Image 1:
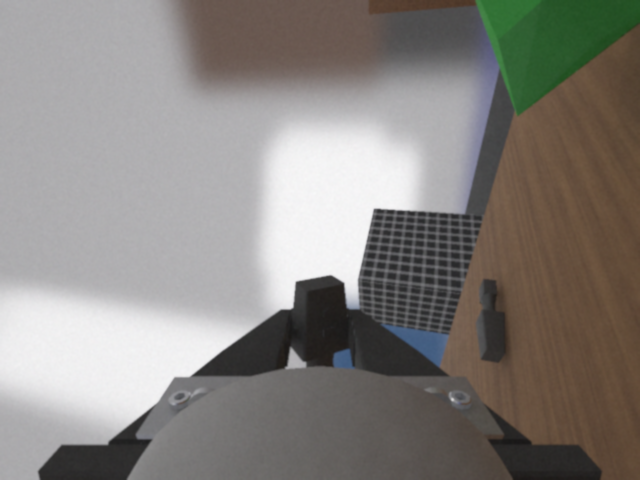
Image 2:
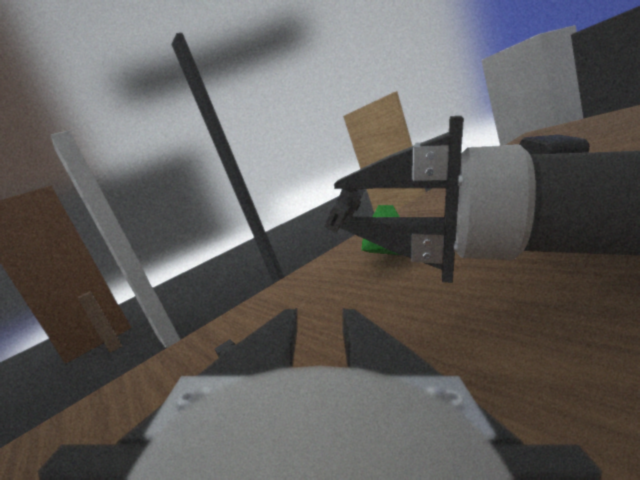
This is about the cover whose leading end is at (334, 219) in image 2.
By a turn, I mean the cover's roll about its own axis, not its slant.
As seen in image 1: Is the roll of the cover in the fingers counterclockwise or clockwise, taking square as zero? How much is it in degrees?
Counterclockwise, 28°

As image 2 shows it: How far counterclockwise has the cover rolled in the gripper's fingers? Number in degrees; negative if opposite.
-28

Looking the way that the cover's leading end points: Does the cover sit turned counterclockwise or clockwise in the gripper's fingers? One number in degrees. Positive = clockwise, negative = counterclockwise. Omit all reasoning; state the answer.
-28

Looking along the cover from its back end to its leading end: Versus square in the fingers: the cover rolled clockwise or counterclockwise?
Counterclockwise
